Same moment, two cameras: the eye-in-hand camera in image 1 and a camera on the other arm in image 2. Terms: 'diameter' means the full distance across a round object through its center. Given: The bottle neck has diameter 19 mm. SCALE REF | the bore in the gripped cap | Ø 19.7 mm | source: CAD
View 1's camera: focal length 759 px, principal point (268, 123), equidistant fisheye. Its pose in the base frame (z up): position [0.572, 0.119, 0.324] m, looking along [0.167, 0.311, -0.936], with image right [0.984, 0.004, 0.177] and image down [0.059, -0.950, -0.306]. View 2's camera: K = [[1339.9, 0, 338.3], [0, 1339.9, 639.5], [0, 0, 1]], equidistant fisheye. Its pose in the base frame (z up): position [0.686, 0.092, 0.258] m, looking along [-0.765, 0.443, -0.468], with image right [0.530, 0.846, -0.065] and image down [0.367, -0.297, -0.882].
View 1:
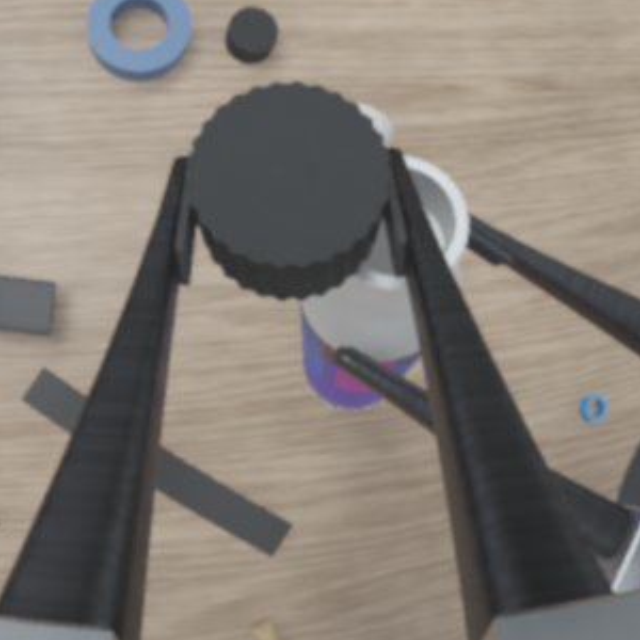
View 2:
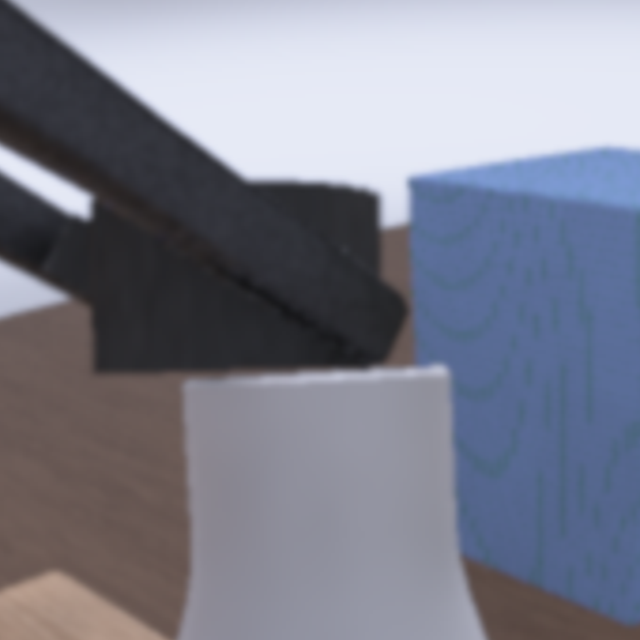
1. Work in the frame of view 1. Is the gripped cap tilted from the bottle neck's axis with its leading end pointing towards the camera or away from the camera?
Towards
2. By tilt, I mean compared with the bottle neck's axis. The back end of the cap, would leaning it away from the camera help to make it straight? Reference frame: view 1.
No
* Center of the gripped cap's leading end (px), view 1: (289, 214)
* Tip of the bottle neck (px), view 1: (398, 219)
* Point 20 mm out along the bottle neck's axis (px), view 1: (417, 156)
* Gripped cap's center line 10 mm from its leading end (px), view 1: (289, 183)
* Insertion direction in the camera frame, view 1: [0.05, 0.46, 0.89]
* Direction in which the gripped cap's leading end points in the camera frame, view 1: [0.03, 0.48, 0.88]
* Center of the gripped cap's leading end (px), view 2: (238, 370)
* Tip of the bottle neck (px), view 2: (316, 373)
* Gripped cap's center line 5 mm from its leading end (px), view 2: (237, 308)
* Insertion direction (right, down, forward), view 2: [0.05, 0.98, 0.21]
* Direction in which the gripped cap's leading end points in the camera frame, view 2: [0.02, 0.98, 0.21]
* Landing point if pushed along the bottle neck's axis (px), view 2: (238, 376)
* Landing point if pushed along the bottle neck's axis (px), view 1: (289, 216)
